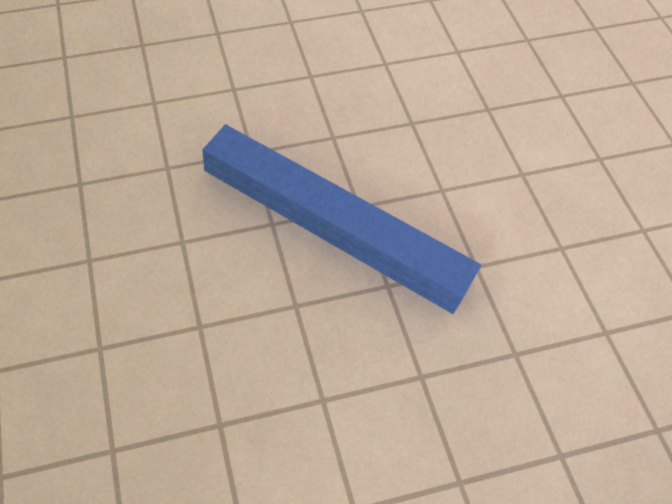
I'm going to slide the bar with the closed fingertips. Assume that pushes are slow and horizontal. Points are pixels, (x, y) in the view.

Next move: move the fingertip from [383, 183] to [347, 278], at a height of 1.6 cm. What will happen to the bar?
It slides, and turns clockwise by about 35° (seen from above).

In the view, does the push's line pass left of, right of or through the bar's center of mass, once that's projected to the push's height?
Right of it

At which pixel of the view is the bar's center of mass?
[333, 214]

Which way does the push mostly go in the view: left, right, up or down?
down
